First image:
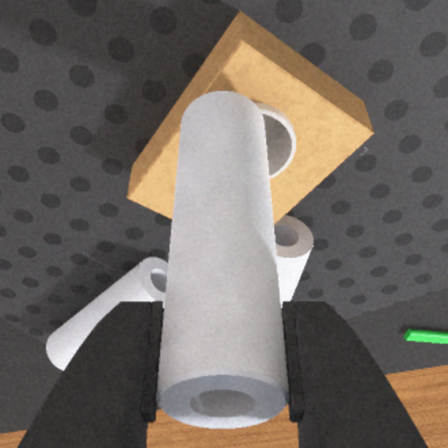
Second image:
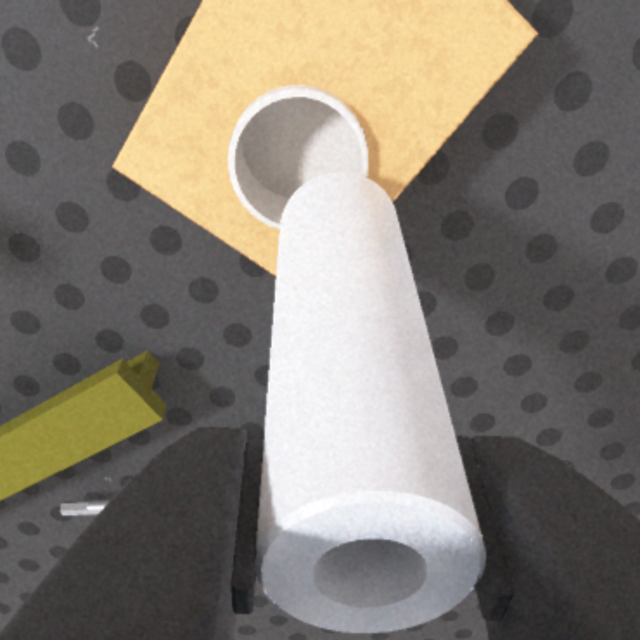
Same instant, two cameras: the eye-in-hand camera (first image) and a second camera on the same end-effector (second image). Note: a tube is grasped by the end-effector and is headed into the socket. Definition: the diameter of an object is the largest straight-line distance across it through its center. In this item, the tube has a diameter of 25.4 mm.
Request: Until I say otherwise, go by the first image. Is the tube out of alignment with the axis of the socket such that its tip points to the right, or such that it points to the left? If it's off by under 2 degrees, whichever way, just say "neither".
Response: neither
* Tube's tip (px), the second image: x=338, y=231
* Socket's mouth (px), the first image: x=250, y=148
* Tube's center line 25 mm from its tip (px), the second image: x=344, y=288
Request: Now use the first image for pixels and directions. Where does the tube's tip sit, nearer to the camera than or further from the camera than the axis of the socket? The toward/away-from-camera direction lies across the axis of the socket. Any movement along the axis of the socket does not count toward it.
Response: Nearer
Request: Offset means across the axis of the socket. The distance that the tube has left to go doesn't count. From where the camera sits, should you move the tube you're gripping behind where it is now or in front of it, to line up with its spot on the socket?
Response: Behind
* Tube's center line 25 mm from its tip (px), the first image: x=222, y=183
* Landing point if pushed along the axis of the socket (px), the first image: x=222, y=118
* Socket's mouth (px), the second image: x=298, y=166
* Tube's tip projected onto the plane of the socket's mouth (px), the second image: x=337, y=220
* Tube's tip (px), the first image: x=222, y=129
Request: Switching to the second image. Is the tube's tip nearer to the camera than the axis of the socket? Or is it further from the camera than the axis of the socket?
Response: Further
